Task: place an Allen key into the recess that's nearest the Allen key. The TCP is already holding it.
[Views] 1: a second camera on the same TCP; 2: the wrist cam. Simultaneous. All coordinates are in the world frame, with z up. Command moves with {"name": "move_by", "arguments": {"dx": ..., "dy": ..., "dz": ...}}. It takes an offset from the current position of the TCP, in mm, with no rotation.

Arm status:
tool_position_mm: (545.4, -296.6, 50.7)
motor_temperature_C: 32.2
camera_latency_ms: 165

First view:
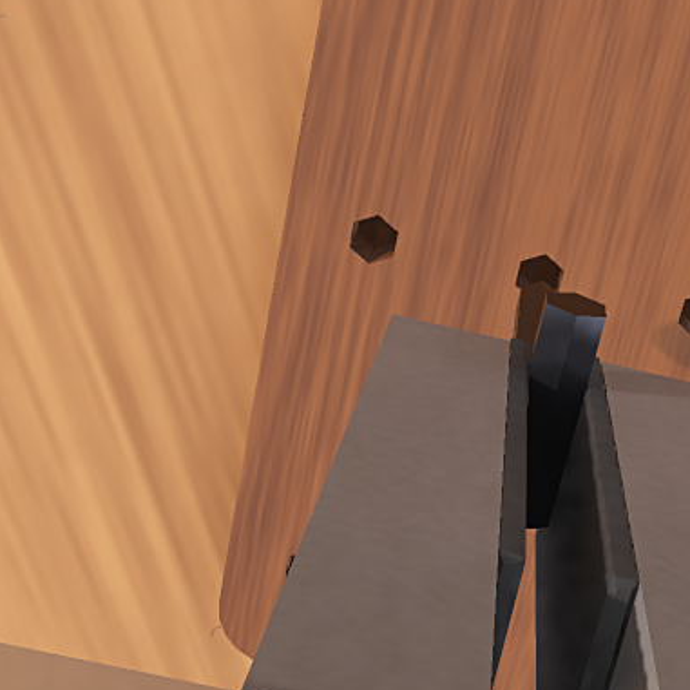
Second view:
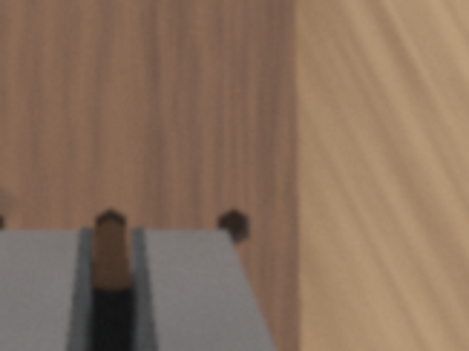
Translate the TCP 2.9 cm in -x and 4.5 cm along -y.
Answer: {"name": "move_by", "arguments": {"dx": -29.0, "dy": -45.0, "dz": 0.0}}
